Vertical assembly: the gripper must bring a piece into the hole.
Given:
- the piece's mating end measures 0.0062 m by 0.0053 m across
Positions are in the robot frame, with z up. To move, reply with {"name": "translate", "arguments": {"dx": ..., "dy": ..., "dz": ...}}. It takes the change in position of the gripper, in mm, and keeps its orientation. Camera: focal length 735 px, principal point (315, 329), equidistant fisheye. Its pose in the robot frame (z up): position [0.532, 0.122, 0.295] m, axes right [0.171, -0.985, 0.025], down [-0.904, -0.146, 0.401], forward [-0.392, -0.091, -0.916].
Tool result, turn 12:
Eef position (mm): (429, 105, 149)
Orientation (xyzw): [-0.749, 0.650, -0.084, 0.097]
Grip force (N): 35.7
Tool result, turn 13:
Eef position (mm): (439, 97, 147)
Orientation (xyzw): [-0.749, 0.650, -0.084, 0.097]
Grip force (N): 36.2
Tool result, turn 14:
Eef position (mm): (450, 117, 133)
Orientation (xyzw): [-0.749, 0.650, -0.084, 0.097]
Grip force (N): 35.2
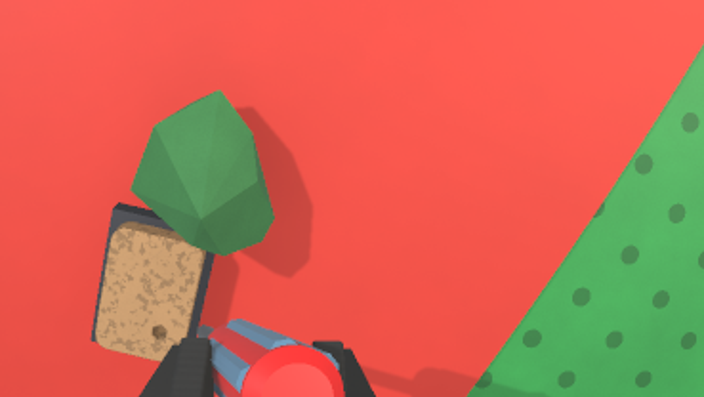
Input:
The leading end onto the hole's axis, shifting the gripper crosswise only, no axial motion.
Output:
{"name": "translate", "arguments": {"dx": -10, "dy": 19, "dz": 0}}

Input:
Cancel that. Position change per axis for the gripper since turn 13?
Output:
(11, 20, -14)
